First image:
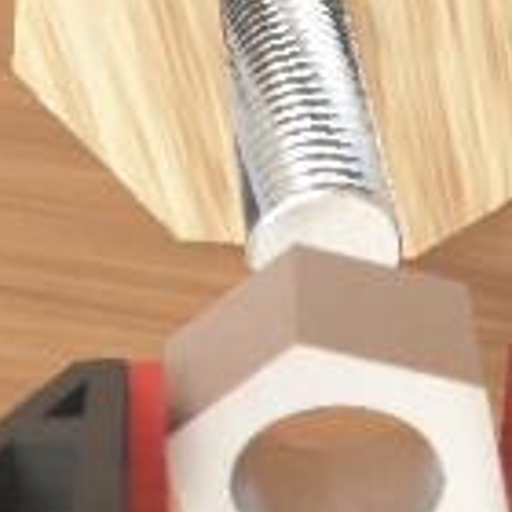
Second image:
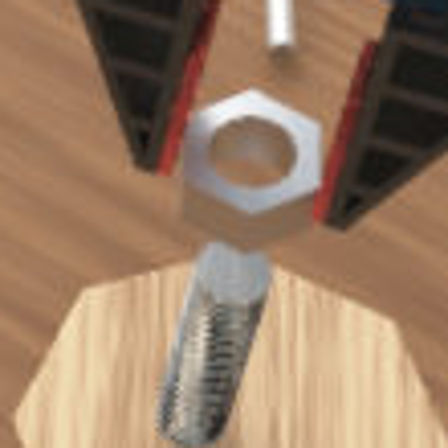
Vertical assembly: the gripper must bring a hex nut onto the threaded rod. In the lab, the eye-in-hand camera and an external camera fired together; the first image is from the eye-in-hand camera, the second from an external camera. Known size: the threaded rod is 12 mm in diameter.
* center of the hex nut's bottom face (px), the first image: x=331, y=376
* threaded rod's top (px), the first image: x=326, y=255
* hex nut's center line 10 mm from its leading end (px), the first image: x=336, y=483
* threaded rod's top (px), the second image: x=234, y=270
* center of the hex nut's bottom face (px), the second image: x=245, y=194
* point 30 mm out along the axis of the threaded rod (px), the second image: x=267, y=158
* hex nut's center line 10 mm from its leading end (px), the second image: x=252, y=152
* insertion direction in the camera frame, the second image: [-0.06, 0.55, 0.84]
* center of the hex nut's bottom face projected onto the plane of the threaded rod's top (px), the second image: x=228, y=253
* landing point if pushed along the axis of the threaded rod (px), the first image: x=306, y=229
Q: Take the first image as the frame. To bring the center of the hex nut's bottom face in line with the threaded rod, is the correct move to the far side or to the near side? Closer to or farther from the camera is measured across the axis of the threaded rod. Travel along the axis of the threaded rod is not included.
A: far side
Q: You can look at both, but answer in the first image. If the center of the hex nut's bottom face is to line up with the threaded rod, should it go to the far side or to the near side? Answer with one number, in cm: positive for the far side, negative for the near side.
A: 0.27
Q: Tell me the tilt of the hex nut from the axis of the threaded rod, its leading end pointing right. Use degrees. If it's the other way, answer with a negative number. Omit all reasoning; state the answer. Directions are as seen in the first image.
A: 4.3
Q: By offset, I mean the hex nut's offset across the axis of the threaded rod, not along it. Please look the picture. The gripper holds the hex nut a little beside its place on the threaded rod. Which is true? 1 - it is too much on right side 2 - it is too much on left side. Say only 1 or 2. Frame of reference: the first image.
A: 2
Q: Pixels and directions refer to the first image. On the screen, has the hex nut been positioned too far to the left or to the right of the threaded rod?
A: It has been positioned too far to the left.
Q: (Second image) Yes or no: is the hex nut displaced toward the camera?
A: No
